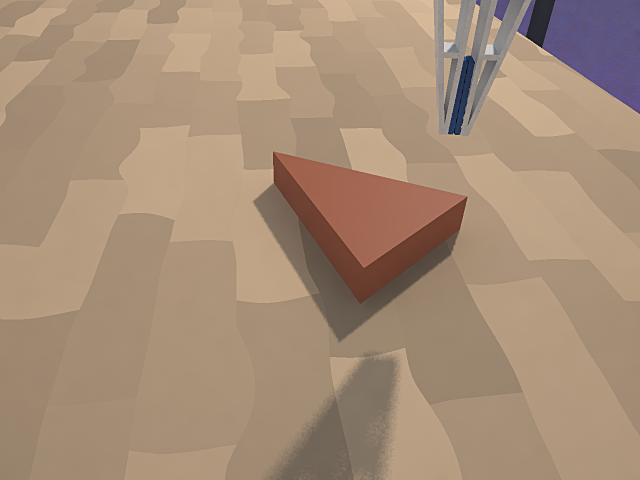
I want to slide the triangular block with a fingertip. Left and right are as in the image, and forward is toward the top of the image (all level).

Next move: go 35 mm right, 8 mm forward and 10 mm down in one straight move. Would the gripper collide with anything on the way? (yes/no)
no
